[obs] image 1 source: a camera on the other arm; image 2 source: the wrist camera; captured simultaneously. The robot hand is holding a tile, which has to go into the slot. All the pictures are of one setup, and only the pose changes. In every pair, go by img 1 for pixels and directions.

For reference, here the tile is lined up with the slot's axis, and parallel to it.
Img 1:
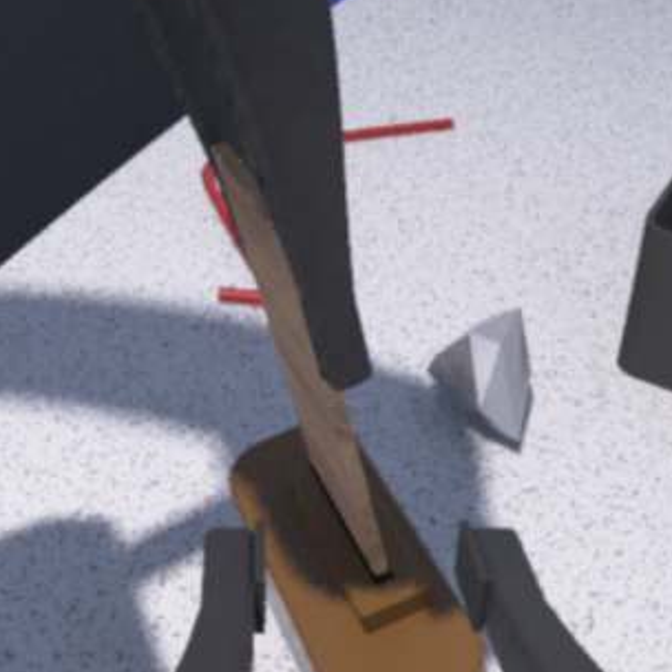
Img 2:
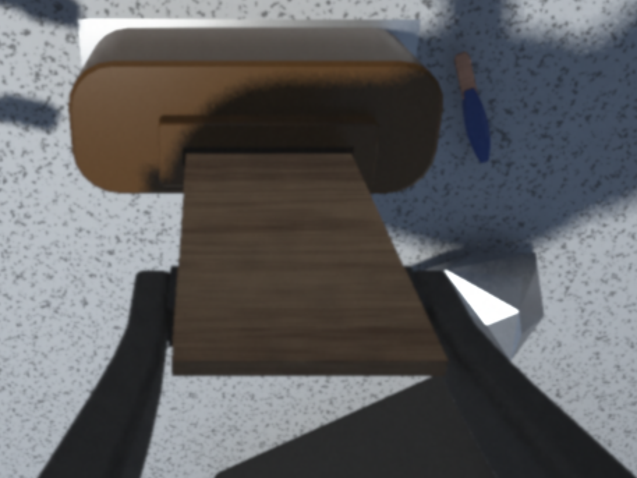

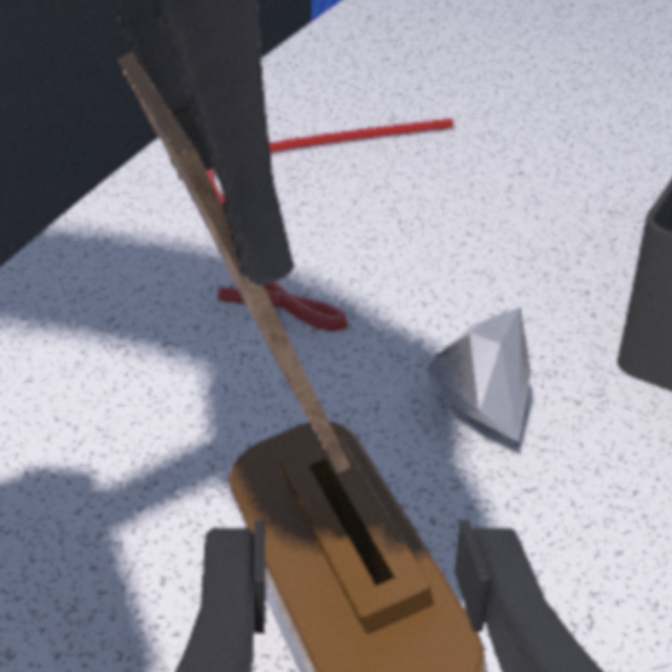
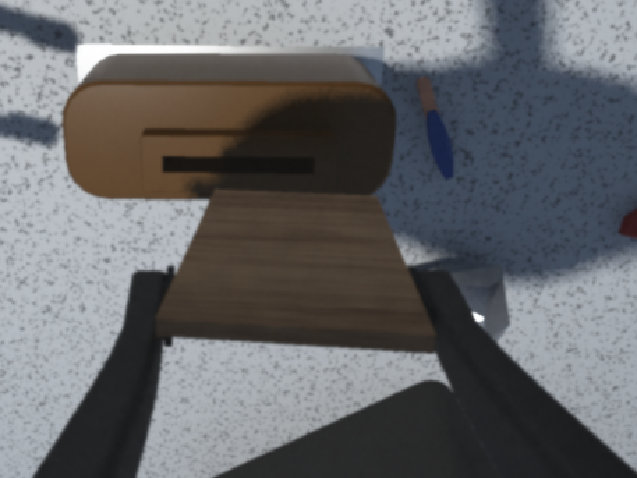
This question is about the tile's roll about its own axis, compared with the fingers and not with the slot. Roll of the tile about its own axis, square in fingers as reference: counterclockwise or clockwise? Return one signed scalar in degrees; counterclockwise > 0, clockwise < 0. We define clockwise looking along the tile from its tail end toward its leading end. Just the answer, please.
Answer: -1
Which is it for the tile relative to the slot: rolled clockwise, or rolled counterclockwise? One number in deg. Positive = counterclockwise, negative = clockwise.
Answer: -1
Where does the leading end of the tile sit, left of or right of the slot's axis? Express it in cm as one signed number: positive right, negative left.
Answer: -0.16
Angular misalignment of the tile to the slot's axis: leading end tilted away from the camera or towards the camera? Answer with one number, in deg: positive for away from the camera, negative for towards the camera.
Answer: +6
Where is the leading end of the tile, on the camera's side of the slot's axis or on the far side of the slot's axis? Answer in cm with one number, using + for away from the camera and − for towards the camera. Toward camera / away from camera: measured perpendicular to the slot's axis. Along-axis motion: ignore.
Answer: +1.37
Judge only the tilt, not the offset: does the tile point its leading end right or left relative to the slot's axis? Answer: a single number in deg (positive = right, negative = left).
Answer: +7
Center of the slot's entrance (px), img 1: (349, 518)
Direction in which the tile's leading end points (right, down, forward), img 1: [0.35, 0.53, 0.77]
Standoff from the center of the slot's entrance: 2.24 cm

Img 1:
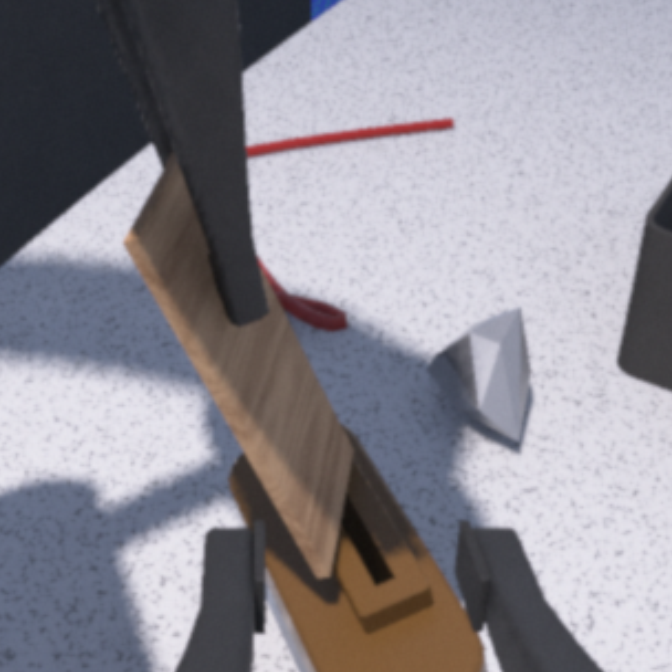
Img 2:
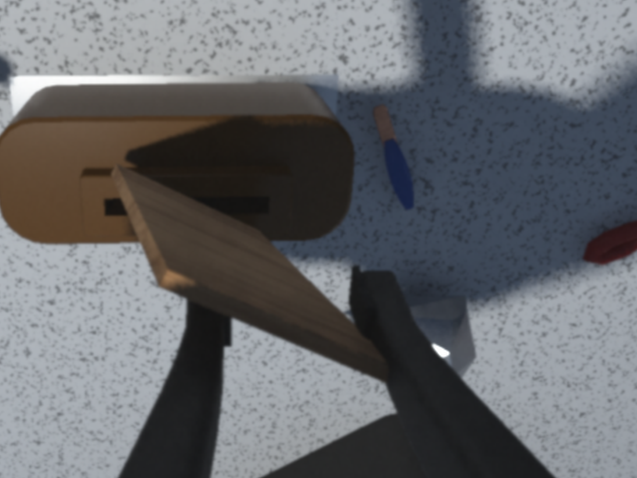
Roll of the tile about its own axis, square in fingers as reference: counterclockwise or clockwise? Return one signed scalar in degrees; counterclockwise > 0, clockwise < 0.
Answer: -27
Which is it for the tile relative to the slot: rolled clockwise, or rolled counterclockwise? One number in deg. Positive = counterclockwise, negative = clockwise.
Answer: -28
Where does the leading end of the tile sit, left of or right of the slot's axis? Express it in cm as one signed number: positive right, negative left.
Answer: -0.22
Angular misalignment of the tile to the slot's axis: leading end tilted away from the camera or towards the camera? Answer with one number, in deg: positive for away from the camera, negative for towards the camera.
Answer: -8
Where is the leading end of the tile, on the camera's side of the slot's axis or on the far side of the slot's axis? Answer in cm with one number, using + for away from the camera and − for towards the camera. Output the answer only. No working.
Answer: -0.04
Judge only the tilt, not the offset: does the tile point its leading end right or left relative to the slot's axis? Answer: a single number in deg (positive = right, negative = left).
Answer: +9
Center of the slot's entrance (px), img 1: (349, 518)
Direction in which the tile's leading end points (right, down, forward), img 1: [0.42, 0.69, 0.60]
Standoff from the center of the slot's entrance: 0.39 cm

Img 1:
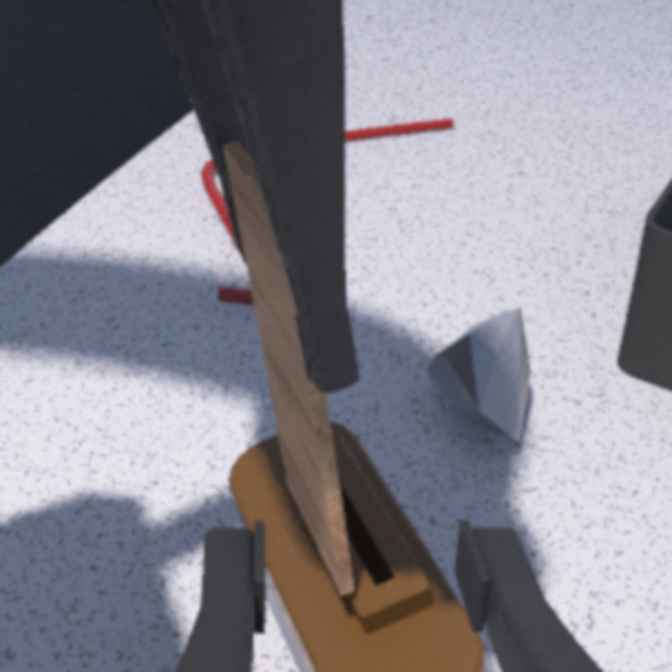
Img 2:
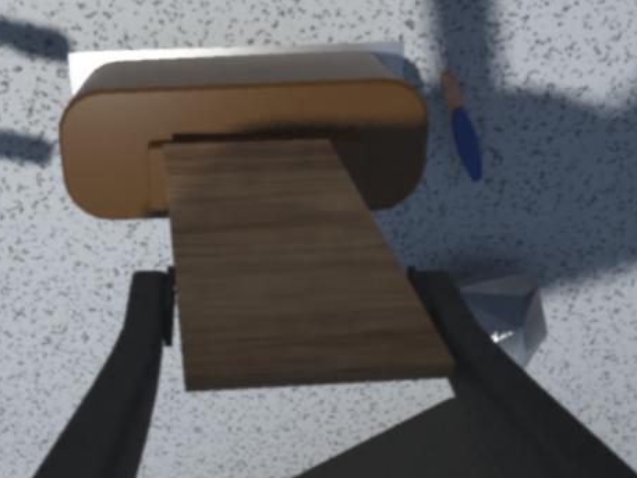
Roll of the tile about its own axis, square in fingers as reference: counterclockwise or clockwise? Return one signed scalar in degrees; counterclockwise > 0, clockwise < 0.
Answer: 0
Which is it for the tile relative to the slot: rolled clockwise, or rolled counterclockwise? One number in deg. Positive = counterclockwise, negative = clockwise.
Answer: -2
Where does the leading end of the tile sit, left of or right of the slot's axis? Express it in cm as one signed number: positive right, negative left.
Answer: -0.76
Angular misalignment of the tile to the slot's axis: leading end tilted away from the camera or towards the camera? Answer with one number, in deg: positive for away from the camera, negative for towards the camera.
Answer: -6
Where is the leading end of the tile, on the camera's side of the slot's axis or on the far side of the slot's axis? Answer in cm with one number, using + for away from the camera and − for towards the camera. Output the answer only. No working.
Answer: -0.37
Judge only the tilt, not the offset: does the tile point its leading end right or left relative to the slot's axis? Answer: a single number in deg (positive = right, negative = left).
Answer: -6
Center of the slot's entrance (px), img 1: (349, 518)
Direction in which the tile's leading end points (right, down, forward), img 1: [0.16, 0.74, 0.65]
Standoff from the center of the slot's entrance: 0.19 cm

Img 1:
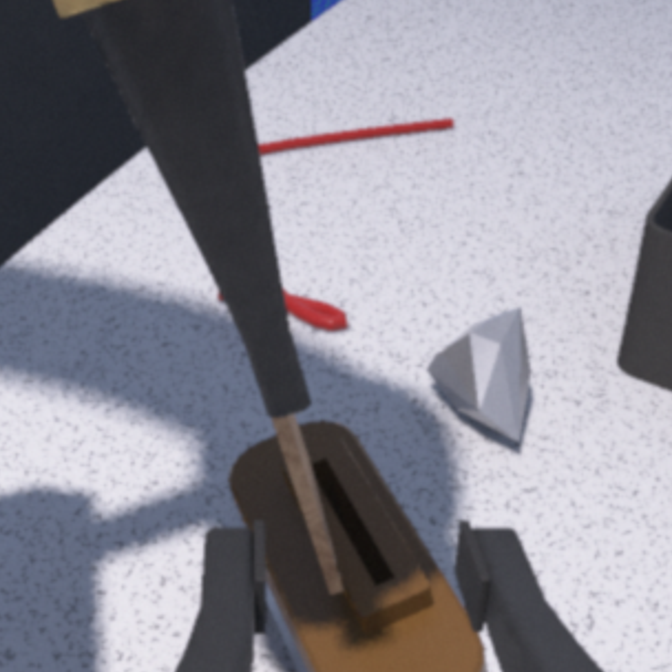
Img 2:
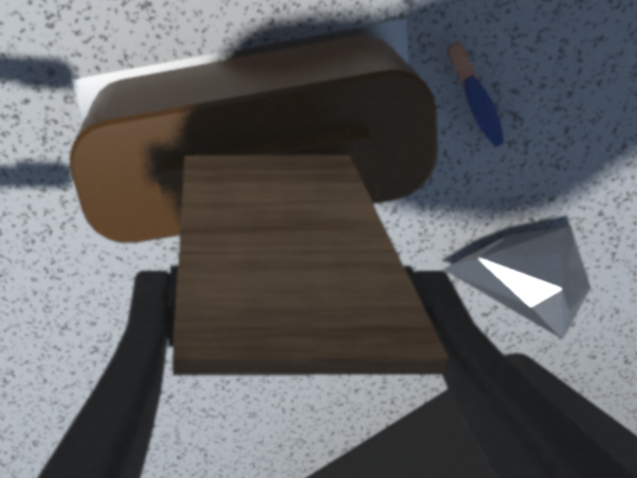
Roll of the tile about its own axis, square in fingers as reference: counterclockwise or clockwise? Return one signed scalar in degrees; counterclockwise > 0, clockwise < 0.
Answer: 0
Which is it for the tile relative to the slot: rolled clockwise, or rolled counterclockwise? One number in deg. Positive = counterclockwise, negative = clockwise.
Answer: -10
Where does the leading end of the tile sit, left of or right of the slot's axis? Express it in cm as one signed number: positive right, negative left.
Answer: -0.67
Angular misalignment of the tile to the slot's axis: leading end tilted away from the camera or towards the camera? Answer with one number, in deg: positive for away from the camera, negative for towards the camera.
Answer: 0
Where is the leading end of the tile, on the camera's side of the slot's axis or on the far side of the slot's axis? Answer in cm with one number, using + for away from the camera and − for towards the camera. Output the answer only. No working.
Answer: -0.05
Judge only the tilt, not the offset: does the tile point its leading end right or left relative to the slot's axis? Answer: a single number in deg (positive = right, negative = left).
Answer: 0
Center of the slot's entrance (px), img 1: (349, 518)
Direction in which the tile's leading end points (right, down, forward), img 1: [0.26, 0.65, 0.71]
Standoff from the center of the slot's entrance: 0.08 cm
